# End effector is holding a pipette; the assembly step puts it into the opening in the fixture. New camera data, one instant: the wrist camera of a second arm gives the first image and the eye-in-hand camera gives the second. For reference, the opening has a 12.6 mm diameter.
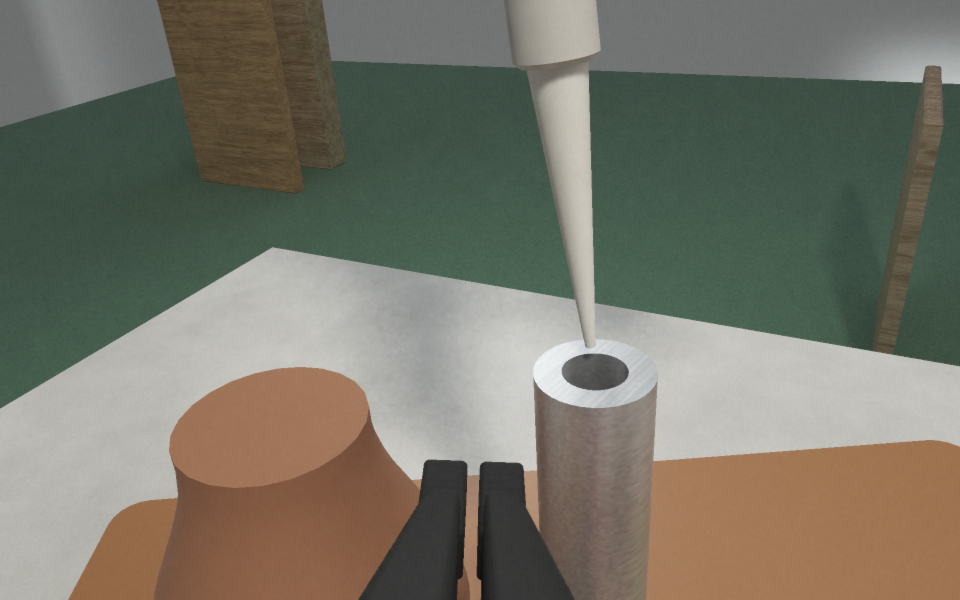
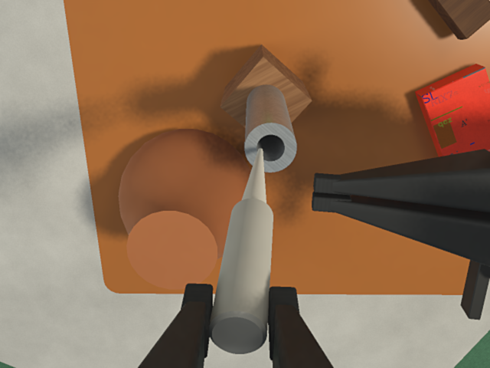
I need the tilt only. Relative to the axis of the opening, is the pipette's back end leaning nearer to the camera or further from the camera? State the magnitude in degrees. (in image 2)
5 degrees further
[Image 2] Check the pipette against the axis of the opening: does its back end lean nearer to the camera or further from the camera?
Further
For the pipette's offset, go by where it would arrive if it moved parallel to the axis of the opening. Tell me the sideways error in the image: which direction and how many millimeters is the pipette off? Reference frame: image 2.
Left, 4.6 mm
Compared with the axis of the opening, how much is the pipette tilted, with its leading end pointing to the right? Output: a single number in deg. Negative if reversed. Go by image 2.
+4
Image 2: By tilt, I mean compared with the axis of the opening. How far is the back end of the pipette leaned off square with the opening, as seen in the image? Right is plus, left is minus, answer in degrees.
-4°
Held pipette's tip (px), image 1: [590, 345]
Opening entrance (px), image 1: [594, 371]
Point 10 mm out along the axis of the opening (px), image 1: [595, 325]
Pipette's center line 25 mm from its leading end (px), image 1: [575, 222]
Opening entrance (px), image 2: [270, 148]
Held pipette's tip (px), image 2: [260, 150]
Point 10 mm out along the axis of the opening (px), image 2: [271, 155]
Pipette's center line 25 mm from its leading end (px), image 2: [257, 177]
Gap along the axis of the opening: 2.8 mm
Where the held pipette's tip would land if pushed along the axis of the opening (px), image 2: [260, 148]
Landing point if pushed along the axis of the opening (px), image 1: [590, 358]
